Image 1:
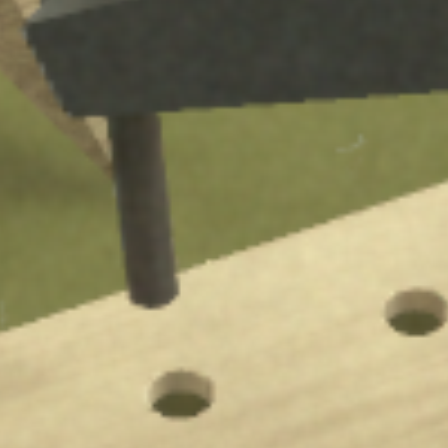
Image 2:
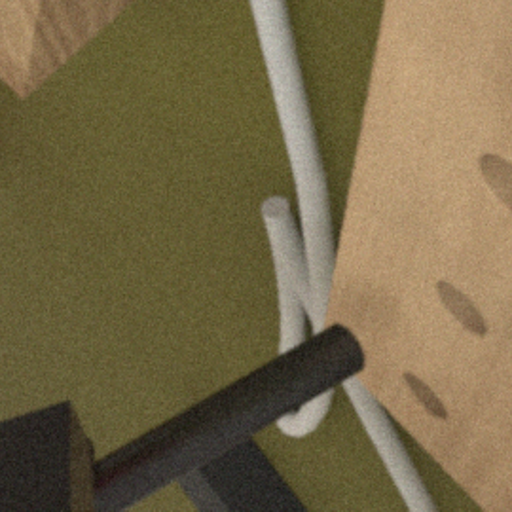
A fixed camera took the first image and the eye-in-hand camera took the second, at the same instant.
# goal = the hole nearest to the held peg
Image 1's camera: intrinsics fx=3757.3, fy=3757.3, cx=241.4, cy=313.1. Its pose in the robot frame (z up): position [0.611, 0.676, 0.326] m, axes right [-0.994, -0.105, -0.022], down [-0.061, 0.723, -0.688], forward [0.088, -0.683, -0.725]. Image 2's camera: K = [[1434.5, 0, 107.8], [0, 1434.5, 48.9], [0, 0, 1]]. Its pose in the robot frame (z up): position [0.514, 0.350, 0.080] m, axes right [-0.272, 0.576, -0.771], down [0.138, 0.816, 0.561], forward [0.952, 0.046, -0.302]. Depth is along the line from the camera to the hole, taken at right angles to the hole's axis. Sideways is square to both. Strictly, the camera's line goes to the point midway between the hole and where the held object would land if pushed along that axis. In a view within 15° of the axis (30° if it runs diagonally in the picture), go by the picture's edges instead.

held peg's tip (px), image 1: (153, 296)
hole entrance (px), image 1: (179, 392)
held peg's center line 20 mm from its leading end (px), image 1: (136, 144)
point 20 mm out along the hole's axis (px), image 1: (173, 265)
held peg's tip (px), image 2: (353, 344)
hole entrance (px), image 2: (459, 309)
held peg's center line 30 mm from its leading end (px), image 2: (107, 487)
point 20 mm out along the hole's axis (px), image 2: (323, 429)
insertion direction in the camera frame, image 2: [0.77, -0.56, 0.30]
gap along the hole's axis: 11.1 mm
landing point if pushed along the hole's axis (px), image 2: (426, 280)
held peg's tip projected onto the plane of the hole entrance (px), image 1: (157, 366)
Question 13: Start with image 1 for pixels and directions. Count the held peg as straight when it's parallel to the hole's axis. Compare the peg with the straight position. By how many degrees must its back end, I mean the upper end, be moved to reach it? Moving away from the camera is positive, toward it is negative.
-9.5°
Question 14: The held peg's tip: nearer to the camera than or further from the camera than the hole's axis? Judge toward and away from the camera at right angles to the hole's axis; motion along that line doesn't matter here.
further
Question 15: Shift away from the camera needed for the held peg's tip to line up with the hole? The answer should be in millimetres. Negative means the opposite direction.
-4.2
